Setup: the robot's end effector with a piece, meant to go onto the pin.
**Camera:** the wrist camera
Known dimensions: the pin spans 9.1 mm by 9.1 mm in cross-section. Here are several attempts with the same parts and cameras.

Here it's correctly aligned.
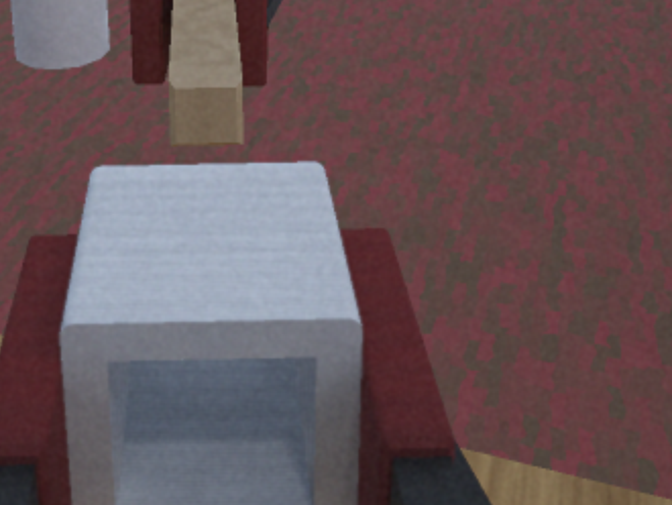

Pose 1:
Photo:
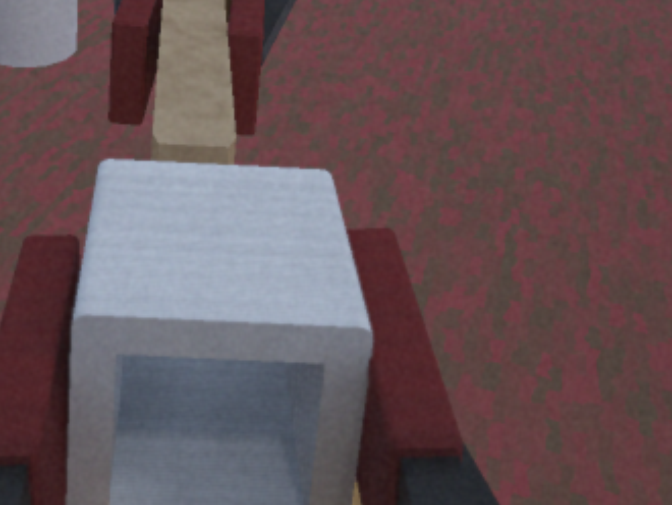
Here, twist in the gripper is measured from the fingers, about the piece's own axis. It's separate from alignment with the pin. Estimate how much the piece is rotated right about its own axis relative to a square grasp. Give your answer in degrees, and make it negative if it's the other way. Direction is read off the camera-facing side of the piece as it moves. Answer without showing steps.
+5
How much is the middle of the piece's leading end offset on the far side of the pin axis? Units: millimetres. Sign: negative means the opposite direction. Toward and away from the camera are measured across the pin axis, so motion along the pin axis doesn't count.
+0.5
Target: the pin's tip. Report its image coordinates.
[191, 176]
